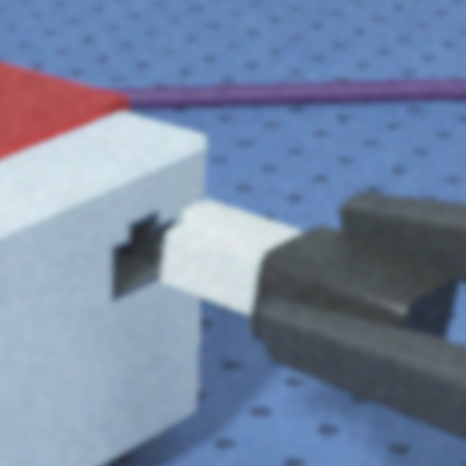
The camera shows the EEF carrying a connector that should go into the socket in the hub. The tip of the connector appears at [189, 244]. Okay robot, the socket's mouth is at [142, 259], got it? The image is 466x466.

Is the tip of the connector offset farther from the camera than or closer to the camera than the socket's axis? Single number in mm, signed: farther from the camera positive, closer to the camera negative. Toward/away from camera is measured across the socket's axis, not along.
-7.5
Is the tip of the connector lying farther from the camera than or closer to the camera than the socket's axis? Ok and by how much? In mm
closer, 7.5 mm
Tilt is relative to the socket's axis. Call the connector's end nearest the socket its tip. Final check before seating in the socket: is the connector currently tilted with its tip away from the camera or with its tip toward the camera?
It is tilted with its tip 5° toward the camera.
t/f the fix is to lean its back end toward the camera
true
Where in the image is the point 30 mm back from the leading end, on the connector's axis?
[387, 315]
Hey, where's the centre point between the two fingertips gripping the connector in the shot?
[305, 273]
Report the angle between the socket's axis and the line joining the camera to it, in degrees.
53°
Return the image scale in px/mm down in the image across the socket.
7.4
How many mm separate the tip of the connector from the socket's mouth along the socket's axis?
12.2 mm
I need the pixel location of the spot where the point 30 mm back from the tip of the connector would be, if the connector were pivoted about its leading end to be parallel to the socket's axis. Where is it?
[379, 307]
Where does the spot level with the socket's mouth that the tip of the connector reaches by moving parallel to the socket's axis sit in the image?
[120, 222]
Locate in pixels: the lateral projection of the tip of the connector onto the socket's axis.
[210, 283]
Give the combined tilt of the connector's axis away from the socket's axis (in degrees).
5°
